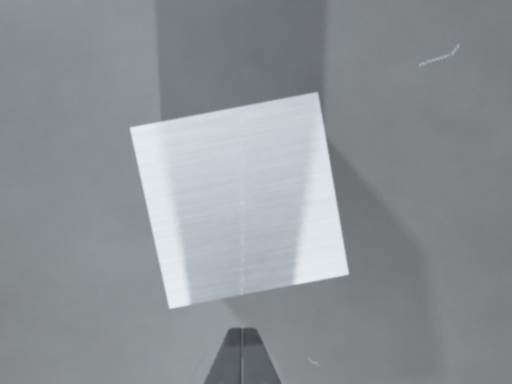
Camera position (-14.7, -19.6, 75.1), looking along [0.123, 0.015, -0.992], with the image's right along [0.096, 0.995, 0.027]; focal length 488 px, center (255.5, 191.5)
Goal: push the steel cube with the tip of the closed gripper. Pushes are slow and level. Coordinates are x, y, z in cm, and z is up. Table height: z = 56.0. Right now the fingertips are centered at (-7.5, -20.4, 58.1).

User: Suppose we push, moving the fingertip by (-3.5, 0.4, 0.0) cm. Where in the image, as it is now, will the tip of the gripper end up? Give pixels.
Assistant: (242, 236)

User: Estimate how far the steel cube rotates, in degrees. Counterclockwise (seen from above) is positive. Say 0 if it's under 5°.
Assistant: 0
